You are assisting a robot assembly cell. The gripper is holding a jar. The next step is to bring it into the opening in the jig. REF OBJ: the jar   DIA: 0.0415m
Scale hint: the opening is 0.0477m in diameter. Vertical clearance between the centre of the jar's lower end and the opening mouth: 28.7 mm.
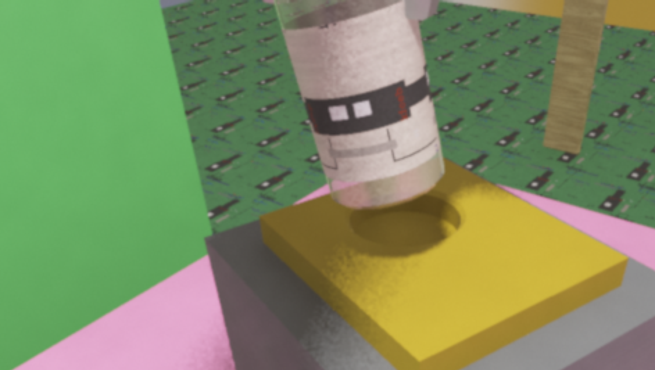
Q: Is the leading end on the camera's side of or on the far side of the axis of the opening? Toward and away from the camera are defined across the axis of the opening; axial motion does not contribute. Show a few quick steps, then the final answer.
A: Leading end at [388, 185], opening at [405, 214]
Gap along the axis ≈ 28.7 mm
Pushed straight in, it lands at [389, 252]
Its miss has a component of 38.3 px towards the camera
Scale that way ≈ 1.27 px/mm
Offset = 38.3 / 1.27 = 30.2 mm
Final answer: camera's side

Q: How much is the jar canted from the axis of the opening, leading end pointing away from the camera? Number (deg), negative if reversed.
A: -5

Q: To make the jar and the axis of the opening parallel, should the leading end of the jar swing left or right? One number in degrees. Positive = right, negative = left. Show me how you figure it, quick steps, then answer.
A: Leading end at [388, 185]
50 mm back along its center line: [353, 38]
If it were straight, that would be at [385, 37]
The difference has a component of 32.6 px left
At about 3.2 px/mm, that's 32.6 / 3.2 = 10.2 mm
Its back end leans asin(10.2 / 50) = 12° that way, so its leading end points right
Final answer: -12
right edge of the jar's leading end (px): [439, 174]
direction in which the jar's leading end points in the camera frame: [0.22, 0.80, 0.56]
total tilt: 13°
